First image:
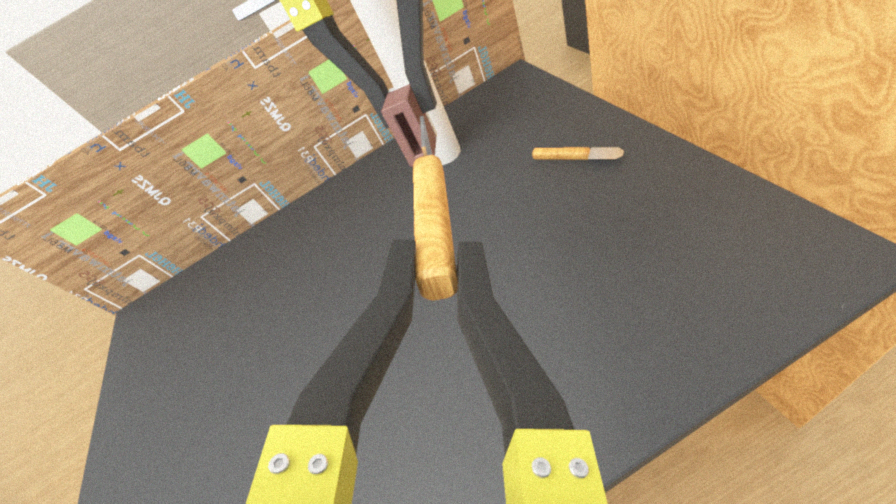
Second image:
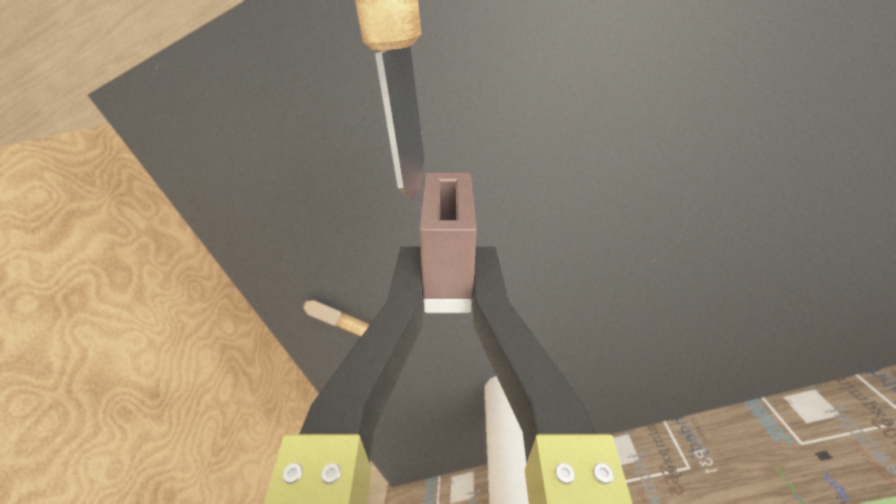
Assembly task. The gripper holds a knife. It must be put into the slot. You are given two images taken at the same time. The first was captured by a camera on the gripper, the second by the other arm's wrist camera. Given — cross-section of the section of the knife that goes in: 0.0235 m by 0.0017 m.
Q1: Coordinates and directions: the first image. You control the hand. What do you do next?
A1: Tilt the knife's rear end 5 degrees to the left, pivoting on its tip. Roll it 12 degrees anticlockwise, as seen from its rear end. Move the knife 8.9 mm to the left and 6.0 mm away from the viewer. Then push it straight in.

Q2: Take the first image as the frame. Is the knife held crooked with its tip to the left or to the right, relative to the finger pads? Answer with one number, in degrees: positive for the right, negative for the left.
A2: -4

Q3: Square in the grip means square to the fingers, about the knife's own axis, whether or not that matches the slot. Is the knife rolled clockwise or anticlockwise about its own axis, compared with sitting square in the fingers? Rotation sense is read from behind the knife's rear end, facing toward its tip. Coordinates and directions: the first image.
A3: Anticlockwise
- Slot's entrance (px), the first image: [409, 135]
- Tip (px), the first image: [425, 130]
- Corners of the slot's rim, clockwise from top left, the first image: [394, 116], [402, 112], [423, 153], [415, 156]
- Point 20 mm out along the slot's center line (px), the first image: [405, 151]
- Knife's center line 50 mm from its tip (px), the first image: [429, 174]
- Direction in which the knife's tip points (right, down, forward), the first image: [-0.07, -0.66, 0.75]
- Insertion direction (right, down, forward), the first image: [0.02, -0.66, 0.75]
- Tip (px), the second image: [415, 194]
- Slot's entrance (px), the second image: [447, 197]
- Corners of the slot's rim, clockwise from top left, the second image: [440, 179], [455, 179], [456, 219], [439, 219]
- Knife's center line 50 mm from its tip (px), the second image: [390, 21]
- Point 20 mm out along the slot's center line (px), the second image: [447, 139]
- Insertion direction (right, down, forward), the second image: [0.00, 0.81, 0.59]
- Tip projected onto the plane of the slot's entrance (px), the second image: [415, 197]
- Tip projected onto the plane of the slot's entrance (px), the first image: [425, 129]

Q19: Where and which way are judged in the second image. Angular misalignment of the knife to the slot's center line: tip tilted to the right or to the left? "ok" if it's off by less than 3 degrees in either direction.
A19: Right

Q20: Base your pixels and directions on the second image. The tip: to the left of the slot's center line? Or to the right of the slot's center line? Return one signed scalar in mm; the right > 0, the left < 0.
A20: -10.8
